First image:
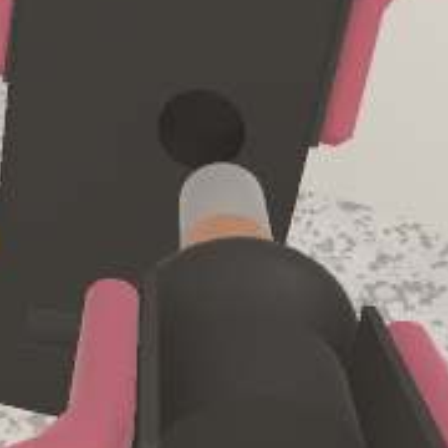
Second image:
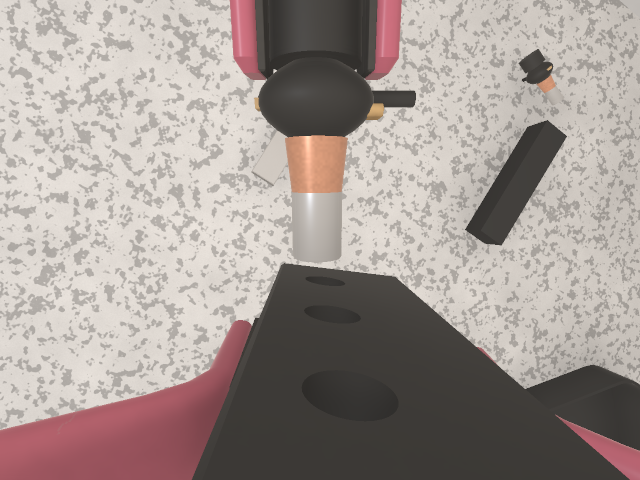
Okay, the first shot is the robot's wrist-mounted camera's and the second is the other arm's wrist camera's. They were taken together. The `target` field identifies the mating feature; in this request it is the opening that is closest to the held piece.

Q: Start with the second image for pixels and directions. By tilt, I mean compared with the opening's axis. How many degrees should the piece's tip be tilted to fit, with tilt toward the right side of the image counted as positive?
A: -7°

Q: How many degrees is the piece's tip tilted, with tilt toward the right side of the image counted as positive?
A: 7°

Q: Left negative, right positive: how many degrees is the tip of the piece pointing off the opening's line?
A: 7°

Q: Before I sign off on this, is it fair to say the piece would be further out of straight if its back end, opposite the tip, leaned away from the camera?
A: No

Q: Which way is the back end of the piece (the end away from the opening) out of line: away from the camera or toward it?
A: Toward it

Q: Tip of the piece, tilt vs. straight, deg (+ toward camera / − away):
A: -5°

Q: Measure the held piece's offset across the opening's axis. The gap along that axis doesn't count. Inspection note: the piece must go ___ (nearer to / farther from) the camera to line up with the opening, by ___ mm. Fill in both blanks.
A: Nearer to, 2.7 mm

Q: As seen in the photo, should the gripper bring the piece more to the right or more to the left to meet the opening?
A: It should bring it more to the right.
